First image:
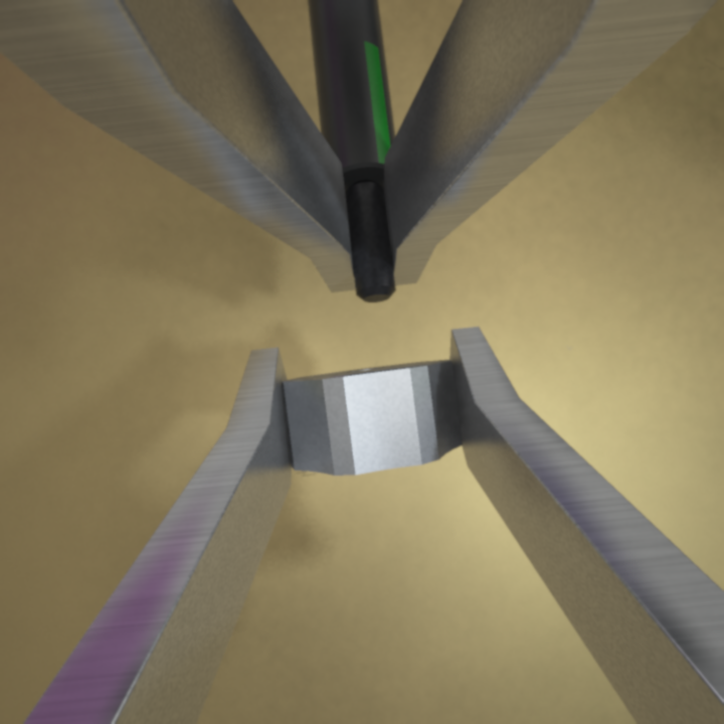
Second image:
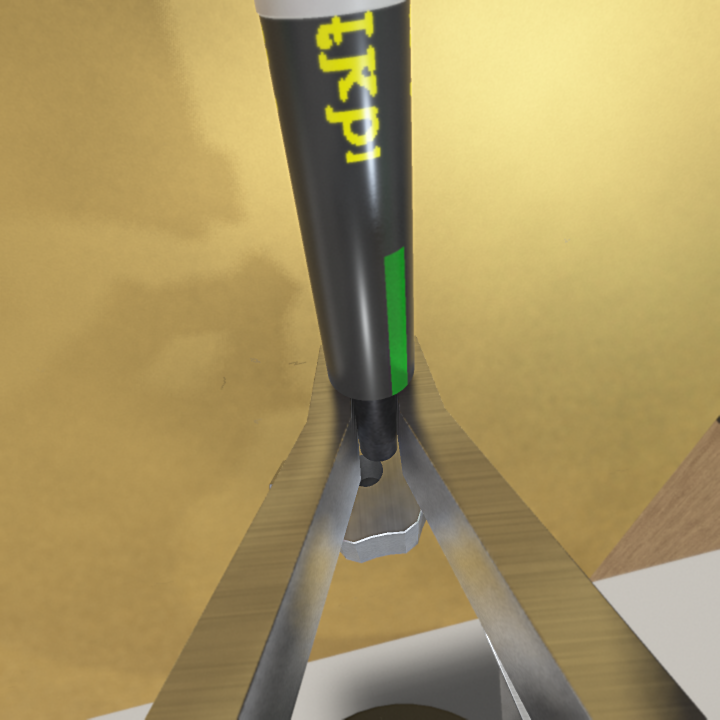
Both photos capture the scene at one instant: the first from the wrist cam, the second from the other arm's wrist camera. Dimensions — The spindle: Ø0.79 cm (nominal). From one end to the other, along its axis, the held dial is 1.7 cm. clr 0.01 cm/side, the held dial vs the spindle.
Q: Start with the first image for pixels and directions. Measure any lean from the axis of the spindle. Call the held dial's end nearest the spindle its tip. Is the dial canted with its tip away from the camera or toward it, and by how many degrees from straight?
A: Tip toward the camera, 9.5°
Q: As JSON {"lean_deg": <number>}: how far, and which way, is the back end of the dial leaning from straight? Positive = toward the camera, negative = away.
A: {"lean_deg": -9.5}
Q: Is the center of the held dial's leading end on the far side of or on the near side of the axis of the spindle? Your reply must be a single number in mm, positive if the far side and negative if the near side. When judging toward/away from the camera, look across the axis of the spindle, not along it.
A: 3.9
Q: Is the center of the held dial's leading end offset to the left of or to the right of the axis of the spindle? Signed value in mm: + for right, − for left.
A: -3.7
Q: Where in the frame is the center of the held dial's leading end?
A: (365, 369)
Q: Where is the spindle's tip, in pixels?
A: (376, 298)
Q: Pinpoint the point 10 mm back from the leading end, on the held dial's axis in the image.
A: (372, 419)
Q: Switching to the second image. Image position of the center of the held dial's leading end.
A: (365, 470)
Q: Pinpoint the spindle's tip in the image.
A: (379, 449)
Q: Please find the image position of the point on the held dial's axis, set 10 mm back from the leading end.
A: (369, 486)
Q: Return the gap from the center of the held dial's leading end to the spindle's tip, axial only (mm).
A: 13.2
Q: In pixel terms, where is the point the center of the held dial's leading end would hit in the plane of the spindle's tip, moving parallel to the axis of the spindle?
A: (360, 436)
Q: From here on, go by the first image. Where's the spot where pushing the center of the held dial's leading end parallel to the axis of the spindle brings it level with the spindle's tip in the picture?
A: (358, 306)
